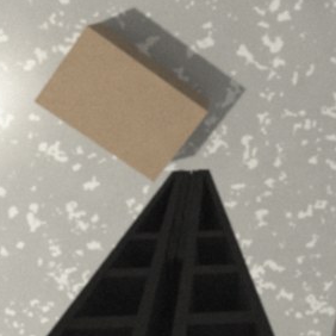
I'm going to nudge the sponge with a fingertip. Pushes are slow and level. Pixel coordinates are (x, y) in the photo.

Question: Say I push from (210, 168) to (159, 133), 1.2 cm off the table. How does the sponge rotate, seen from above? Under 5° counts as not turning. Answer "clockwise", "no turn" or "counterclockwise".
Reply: no turn
